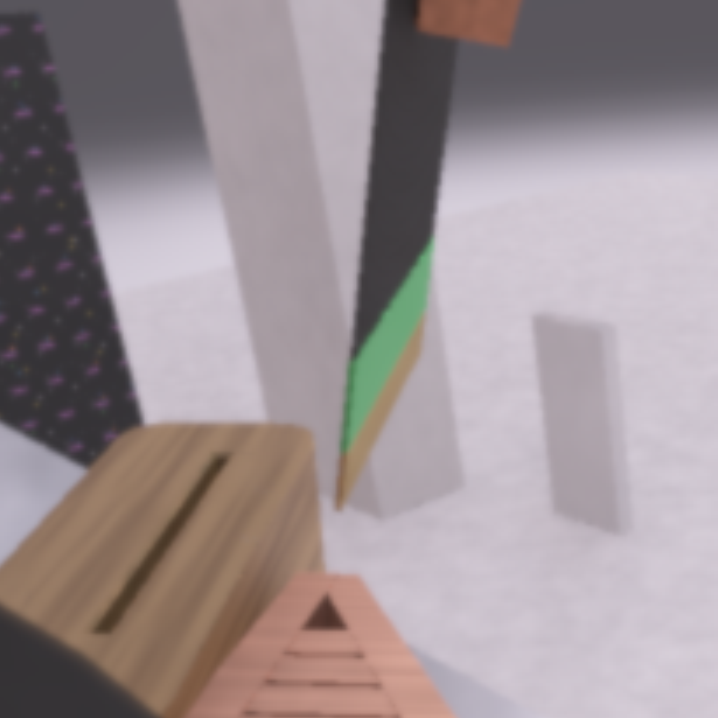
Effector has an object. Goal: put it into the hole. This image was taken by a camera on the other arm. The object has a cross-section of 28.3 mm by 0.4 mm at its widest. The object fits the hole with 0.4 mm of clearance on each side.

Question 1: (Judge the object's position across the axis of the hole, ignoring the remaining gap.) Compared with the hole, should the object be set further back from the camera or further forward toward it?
Further back
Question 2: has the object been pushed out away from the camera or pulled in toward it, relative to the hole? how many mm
pulled in toward the camera, 5.3 mm
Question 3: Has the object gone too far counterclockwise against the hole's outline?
No
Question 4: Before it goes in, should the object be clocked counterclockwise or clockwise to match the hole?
counterclockwise
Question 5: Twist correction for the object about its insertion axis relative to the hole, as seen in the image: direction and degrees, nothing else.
counterclockwise 3°
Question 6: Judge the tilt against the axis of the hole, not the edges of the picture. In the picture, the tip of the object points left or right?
left
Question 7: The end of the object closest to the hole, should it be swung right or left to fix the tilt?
It should be swung right.
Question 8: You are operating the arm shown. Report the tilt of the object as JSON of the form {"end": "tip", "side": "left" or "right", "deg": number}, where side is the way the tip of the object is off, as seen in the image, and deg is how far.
{"end": "tip", "side": "left", "deg": 8}
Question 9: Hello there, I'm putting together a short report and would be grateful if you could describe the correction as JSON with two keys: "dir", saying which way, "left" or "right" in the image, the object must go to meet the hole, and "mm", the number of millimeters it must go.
{"dir": "left", "mm": 15.6}
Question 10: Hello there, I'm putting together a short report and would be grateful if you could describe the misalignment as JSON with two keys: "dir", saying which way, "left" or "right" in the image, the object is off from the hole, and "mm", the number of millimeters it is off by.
{"dir": "right", "mm": 15.6}
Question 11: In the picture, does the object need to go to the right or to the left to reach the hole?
It needs to go to the left.
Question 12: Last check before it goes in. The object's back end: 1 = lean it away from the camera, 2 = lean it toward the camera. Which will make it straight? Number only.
1
